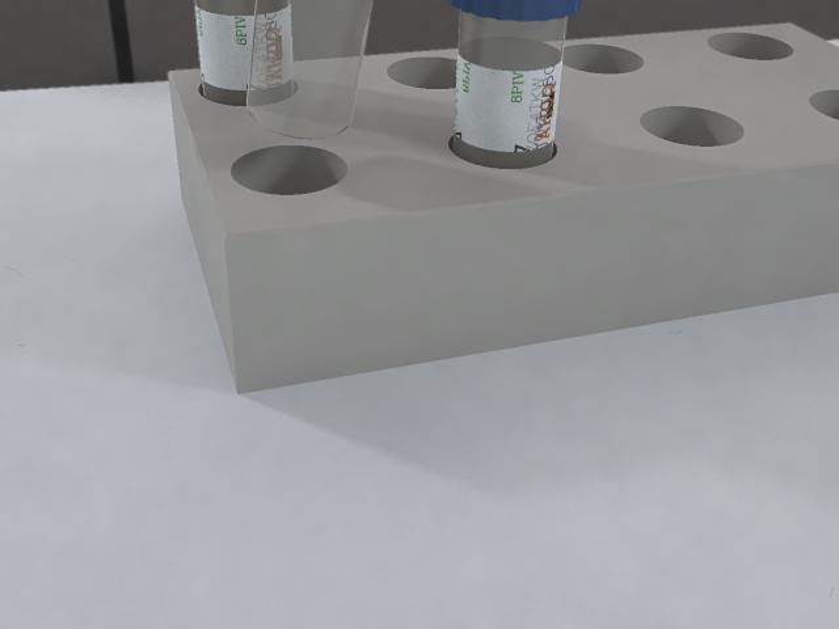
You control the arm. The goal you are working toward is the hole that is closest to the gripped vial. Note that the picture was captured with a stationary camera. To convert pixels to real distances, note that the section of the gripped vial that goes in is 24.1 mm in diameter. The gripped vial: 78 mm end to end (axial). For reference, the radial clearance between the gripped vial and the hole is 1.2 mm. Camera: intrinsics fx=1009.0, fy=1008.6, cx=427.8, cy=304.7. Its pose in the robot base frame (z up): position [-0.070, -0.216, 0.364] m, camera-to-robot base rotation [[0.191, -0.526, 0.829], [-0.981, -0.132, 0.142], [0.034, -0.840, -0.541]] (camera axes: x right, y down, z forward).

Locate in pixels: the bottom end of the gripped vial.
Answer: (299, 113)

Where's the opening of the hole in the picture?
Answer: (289, 168)

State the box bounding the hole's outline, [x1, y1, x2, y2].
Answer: [230, 145, 347, 194]

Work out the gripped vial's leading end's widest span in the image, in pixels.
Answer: 96 px

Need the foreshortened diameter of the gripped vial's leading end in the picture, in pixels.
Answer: 48 px

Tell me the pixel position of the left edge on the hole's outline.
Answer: (230, 170)

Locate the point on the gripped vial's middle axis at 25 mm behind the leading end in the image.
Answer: (313, 10)

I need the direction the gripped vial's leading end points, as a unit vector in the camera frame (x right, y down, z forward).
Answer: [-0.19, 0.76, 0.63]

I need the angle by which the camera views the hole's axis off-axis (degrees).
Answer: 65°

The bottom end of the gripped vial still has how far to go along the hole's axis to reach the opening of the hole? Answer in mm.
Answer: 11.0 mm

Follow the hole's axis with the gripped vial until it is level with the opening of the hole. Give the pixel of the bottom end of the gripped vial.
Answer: (301, 158)

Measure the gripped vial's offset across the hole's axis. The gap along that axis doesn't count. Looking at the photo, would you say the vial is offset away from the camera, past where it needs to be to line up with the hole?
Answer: Yes

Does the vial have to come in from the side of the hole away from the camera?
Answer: Yes

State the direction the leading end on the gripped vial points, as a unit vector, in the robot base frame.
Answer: [0.08, 0.18, -0.98]

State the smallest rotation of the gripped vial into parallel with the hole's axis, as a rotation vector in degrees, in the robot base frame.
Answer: [-10, 5, 0]

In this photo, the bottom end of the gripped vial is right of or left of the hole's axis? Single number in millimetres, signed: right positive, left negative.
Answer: 2.8

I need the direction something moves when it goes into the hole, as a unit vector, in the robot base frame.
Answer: [0.00, 0.00, -1.00]

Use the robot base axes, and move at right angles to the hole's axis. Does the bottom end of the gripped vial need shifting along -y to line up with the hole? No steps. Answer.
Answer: No

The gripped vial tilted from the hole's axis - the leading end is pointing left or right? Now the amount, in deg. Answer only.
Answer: Left, 8°

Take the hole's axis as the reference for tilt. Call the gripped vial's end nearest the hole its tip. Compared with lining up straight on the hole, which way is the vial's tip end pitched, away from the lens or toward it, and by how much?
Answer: Away from the lens, 8°

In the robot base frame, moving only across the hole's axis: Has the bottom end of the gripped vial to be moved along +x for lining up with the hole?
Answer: No

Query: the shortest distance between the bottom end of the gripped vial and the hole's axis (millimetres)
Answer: 6.4 mm
